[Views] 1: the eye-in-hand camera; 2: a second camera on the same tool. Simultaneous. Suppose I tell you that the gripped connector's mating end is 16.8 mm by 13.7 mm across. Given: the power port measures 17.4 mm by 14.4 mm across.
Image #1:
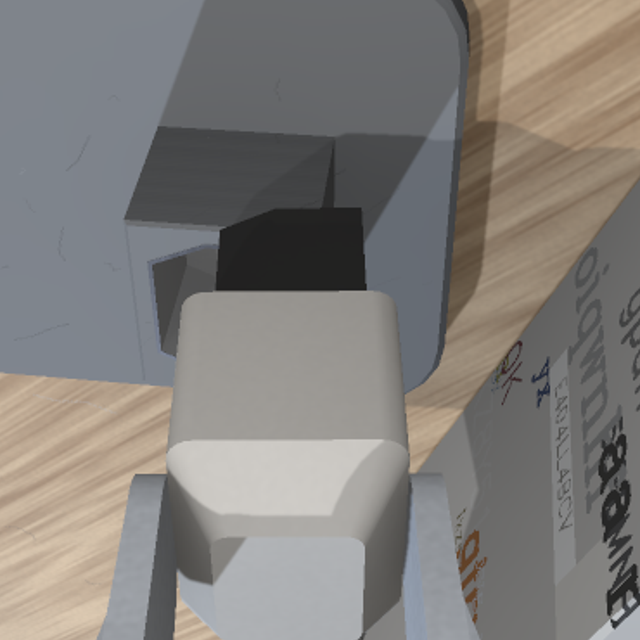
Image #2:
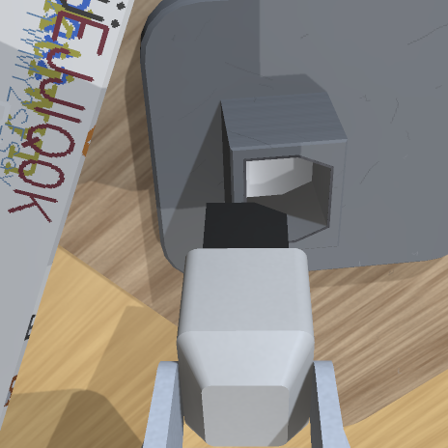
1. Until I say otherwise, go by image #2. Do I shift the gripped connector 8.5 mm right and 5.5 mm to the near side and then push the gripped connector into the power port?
Not yet. Swing the gripped connector's tail end 7° right, pivoting on its tip. Then make that move, and push it straight in.
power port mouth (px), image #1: (224, 313)
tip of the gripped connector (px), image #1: (291, 274)
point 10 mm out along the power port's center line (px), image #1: (207, 380)
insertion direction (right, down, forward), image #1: [0.14, -0.65, 0.75]
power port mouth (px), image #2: (288, 201)
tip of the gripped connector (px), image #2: (247, 240)
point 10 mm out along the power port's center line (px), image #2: (297, 236)
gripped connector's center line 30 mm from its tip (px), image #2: (246, 368)
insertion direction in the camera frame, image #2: [-0.11, -0.63, 0.77]
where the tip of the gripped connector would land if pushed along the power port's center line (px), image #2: (246, 236)
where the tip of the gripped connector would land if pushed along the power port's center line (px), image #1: (292, 267)

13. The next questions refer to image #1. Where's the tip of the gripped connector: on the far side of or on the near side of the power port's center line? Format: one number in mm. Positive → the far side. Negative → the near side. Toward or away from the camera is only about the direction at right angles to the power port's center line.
-8.3

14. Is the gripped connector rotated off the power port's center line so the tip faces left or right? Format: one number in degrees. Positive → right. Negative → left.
-7
